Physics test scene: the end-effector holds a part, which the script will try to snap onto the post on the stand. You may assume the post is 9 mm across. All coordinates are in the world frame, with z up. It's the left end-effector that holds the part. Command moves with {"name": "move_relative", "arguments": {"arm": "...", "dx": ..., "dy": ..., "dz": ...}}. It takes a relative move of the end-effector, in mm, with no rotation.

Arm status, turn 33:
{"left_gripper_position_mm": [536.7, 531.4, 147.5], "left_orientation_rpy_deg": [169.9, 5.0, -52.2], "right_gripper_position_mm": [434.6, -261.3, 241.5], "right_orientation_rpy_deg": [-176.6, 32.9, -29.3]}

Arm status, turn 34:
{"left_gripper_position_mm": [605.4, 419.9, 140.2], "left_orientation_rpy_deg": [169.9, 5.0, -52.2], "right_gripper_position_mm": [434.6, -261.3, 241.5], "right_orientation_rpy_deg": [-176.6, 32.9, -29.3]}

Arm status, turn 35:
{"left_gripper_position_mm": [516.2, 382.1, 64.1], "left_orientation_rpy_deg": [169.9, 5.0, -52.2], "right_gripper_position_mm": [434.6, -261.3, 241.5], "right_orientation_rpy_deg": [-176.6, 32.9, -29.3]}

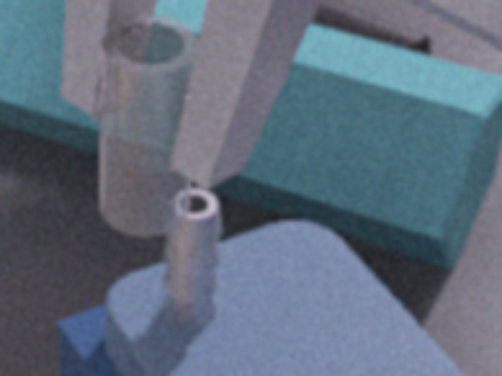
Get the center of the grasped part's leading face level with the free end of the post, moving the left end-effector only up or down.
{"name": "move_relative", "arguments": {"arm": "left", "dx": 0.0, "dy": 0.0, "dz": -2.4}}
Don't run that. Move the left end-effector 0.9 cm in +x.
{"name": "move_relative", "arguments": {"arm": "left", "dx": 9.0, "dy": 0.0, "dz": 0.0}}
